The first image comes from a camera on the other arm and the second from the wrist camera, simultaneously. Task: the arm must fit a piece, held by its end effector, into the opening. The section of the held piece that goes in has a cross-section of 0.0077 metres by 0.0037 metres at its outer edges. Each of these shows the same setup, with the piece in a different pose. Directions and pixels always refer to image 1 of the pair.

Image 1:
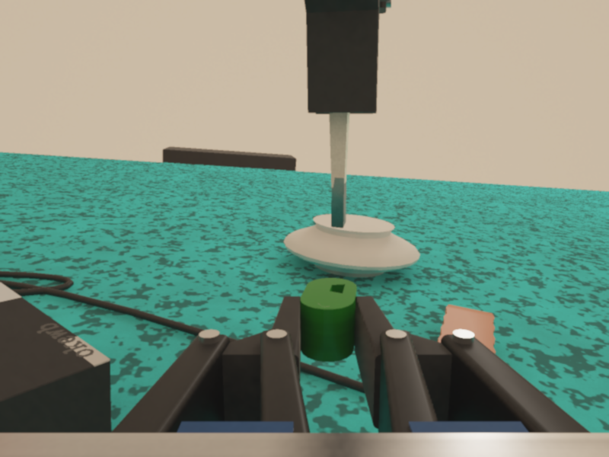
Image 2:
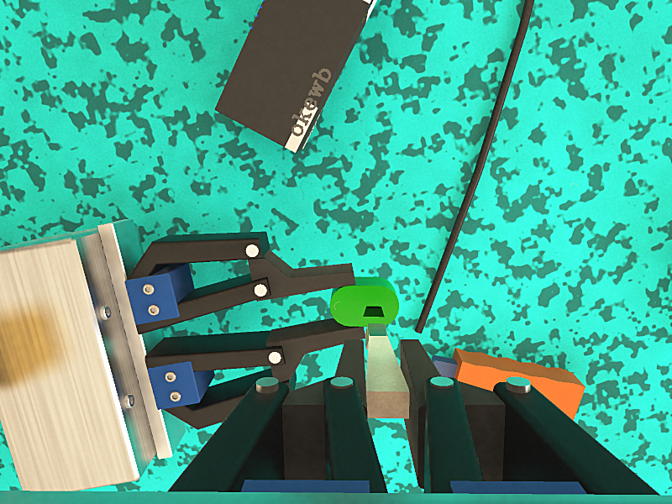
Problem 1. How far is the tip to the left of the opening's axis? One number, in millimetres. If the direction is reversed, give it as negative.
-0.1
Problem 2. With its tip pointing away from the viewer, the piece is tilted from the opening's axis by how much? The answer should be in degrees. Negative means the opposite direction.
0
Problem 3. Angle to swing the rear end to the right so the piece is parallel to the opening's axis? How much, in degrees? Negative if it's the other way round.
0
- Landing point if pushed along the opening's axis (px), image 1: (337, 288)
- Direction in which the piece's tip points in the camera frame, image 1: [0.01, 0.97, 0.22]
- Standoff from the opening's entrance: 20.0 mm

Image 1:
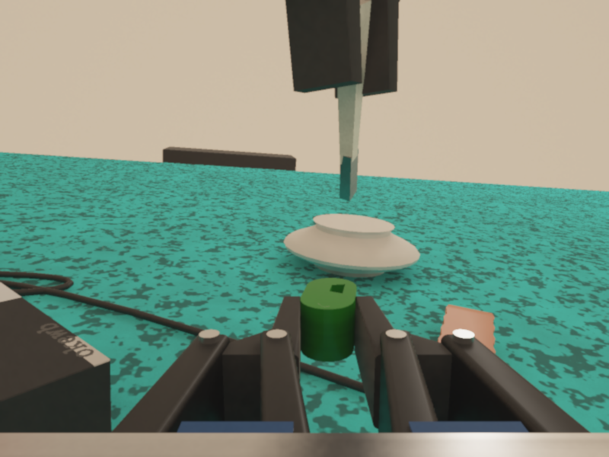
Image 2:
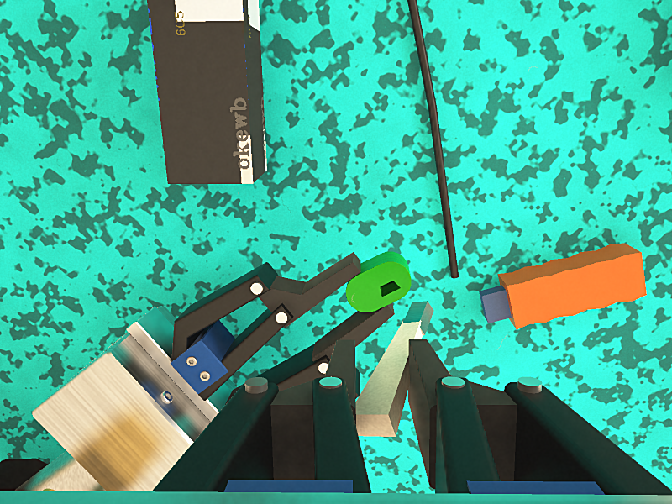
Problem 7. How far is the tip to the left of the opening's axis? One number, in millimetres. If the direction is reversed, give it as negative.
-2.9
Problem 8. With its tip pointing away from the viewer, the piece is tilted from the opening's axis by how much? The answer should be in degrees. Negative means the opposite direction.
+20
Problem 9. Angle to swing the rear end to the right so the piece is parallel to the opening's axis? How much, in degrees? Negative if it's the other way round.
-1
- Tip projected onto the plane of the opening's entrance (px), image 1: (346, 277)
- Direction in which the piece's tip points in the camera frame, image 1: [0.03, 0.84, 0.54]
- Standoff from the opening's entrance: 27.6 mm

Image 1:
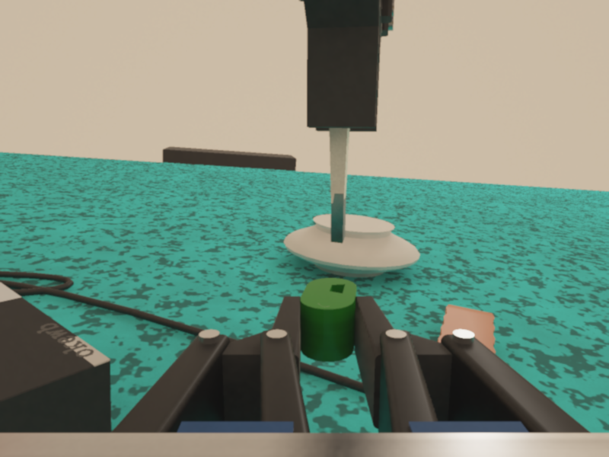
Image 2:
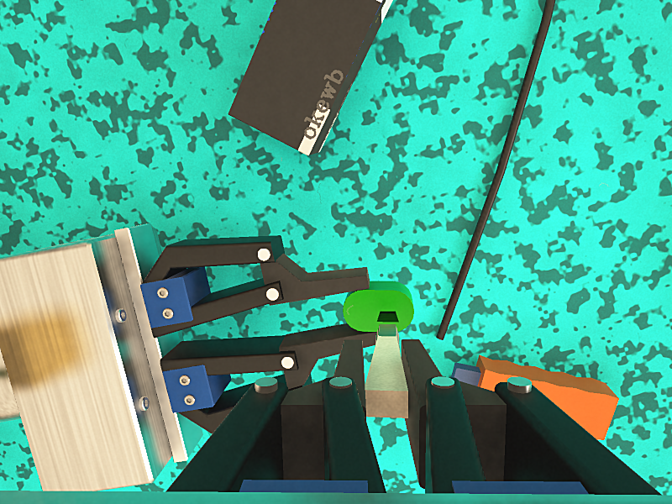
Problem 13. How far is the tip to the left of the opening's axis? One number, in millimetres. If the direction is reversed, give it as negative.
0.0
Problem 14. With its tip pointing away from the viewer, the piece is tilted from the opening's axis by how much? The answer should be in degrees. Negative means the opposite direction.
0
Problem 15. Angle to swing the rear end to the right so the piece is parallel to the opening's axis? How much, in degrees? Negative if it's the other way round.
0
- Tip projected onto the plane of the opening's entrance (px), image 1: (337, 288)
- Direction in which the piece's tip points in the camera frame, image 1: [0.00, 0.97, 0.23]
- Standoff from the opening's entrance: 15.5 mm

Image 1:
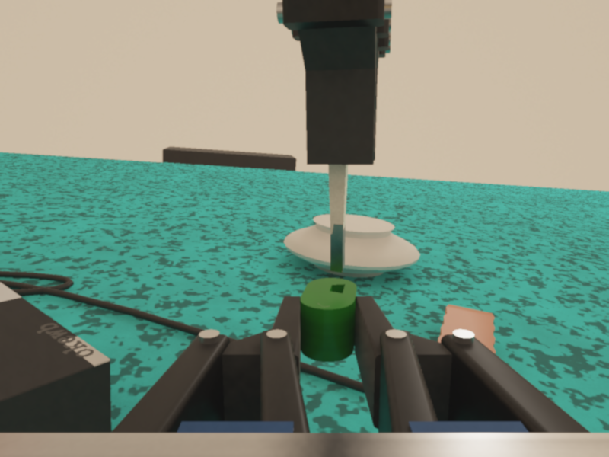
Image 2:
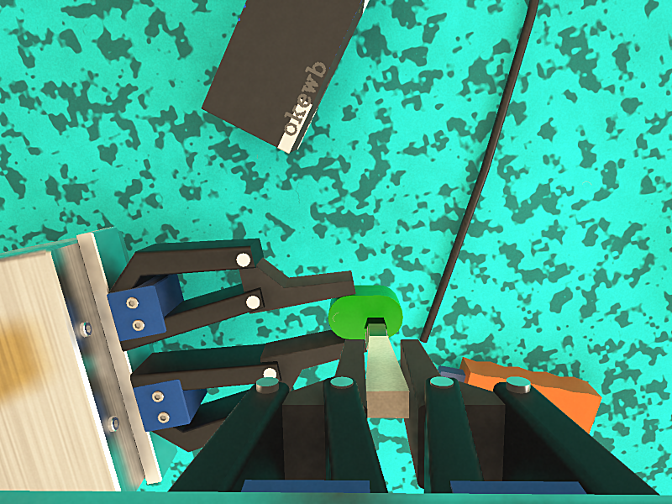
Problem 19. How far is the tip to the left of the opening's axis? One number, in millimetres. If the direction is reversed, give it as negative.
0.0
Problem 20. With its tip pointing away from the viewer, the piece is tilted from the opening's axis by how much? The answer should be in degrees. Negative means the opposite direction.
0
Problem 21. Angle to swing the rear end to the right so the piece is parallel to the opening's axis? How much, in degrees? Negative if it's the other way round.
0
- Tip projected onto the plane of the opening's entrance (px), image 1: (337, 288)
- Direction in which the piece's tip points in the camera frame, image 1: [0.01, 0.97, 0.22]
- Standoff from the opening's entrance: 6.4 mm
